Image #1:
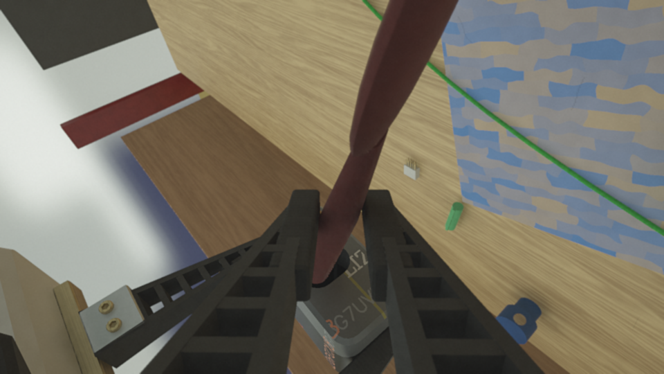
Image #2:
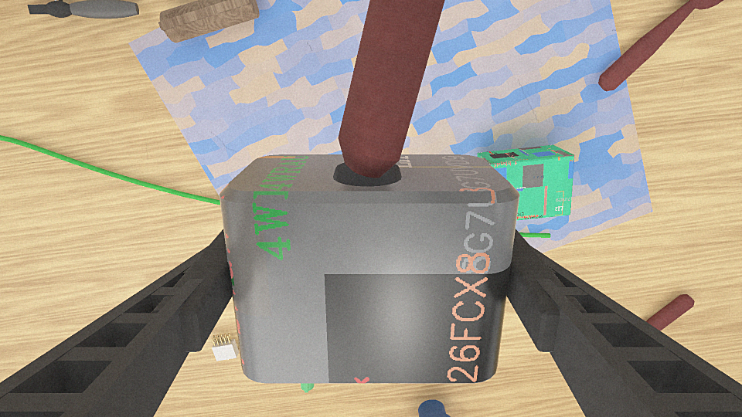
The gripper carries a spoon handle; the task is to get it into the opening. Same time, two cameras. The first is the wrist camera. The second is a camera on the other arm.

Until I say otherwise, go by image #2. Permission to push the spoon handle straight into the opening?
No. Tilt the spoon handle's back end 14 deg left, pivoting on its leading end. Roll it 23 deg clockwise, as seen from its back end. Move the spoon handle 1.9 mm away from the camera. Then guide it straight in.

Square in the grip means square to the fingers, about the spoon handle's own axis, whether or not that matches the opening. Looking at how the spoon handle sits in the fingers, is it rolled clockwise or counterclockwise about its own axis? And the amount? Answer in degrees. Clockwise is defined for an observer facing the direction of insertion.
clockwise, 28 deg

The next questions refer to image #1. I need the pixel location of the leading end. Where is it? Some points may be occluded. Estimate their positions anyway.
(319, 265)

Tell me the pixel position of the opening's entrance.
(325, 265)

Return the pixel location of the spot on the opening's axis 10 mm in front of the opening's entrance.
(324, 250)

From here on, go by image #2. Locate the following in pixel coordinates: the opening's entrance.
(367, 171)

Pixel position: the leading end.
(362, 169)

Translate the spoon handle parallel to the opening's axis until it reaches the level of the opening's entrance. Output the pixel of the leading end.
(362, 174)

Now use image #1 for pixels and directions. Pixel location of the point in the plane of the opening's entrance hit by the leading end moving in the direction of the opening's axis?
(319, 267)
